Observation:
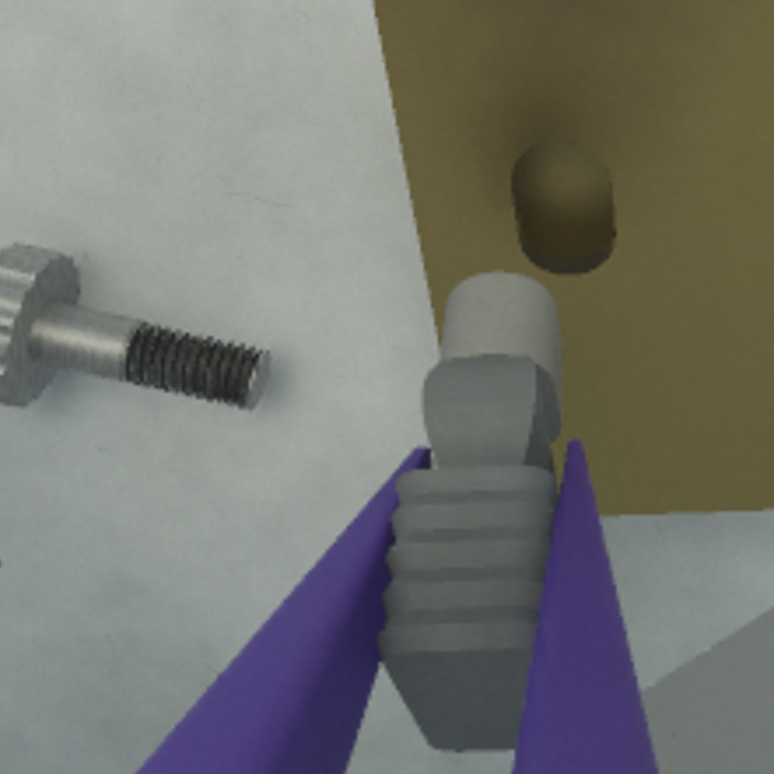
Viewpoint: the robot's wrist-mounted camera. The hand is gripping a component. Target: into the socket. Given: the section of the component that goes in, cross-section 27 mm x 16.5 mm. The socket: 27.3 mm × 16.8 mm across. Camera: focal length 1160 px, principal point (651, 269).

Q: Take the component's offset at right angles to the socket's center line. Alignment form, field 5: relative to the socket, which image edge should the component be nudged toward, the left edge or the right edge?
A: Right edge
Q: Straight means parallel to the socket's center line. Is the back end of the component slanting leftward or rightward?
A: It slants rightward.
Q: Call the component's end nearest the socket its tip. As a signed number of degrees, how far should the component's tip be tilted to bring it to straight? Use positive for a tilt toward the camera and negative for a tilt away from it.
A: -15°
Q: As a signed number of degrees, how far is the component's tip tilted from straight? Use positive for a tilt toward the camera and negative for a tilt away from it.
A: +15°
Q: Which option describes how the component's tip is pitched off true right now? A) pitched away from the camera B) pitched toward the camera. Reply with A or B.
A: B
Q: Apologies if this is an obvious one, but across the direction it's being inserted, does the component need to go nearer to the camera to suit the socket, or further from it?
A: nearer
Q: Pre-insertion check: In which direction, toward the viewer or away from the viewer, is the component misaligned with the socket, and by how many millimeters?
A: Away from the viewer, 5 mm
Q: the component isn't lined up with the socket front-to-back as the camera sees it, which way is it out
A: back, away from the camera
